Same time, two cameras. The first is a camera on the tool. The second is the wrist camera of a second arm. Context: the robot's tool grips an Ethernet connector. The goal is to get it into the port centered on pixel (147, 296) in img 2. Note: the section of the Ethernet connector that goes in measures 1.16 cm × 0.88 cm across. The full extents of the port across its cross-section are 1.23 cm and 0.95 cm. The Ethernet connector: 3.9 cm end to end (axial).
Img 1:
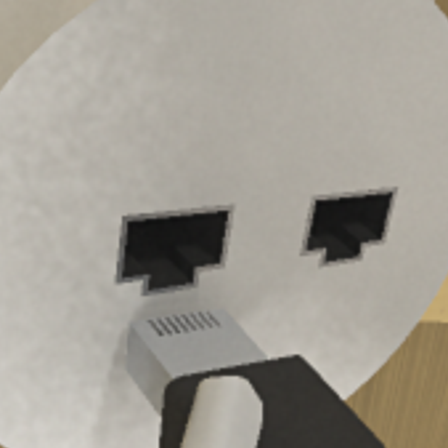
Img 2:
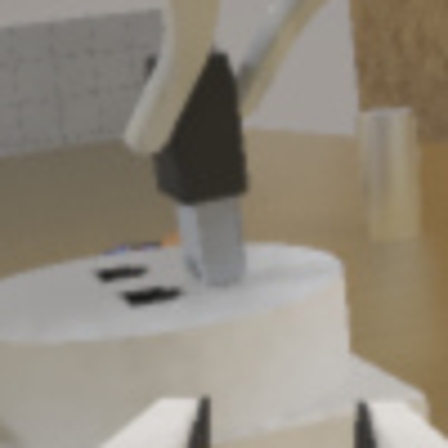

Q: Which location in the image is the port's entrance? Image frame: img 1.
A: (176, 243)

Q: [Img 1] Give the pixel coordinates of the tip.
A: (174, 337)

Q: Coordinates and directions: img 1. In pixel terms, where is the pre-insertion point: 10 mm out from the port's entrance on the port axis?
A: (221, 288)

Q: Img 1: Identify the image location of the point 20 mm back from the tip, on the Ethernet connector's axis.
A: (252, 432)

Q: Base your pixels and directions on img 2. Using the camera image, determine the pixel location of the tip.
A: (213, 276)

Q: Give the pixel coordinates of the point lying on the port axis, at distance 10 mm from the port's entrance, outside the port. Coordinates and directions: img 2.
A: (139, 239)

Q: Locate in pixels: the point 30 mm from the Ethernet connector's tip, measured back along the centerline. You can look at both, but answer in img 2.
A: (191, 105)

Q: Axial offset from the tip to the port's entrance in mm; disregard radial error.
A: 1 mm

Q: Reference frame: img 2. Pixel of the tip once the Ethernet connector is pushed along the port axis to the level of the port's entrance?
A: (214, 284)

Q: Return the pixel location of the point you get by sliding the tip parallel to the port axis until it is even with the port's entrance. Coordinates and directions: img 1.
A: (169, 331)

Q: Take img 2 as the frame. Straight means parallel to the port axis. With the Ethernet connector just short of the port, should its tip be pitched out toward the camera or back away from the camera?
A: Out toward the camera

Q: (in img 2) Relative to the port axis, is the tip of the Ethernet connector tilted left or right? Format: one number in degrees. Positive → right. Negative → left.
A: 1

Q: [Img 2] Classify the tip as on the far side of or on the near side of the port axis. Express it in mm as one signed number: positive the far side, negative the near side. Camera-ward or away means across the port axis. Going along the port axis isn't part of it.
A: 4

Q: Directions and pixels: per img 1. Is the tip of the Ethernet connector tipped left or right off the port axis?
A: Right
